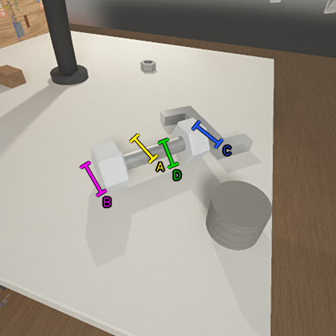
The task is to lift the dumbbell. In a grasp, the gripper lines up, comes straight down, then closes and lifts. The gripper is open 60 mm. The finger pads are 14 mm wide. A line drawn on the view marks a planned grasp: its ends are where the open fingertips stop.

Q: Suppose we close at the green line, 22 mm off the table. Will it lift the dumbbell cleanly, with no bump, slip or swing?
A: No
